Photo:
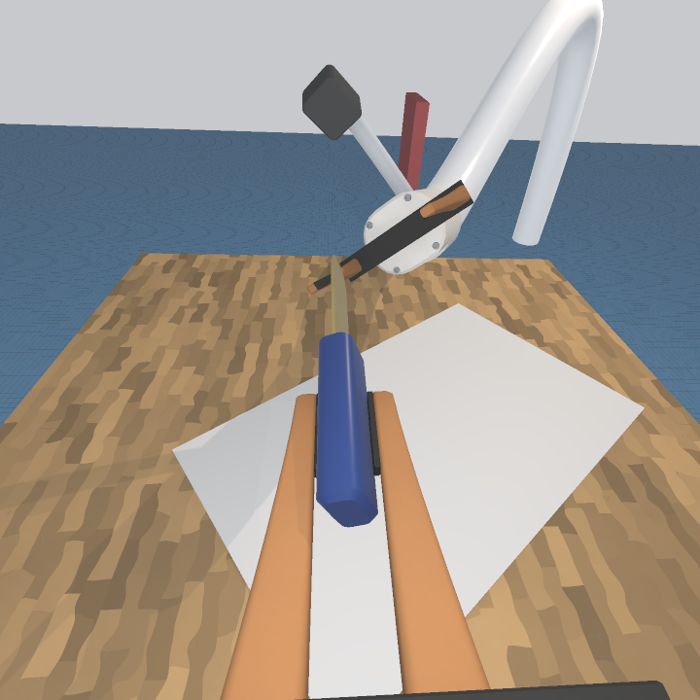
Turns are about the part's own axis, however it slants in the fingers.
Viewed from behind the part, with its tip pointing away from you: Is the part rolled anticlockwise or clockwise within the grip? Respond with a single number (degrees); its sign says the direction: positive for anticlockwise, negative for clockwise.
19
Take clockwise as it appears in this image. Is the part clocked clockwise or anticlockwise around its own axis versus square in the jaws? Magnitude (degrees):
Anticlockwise, 19 deg
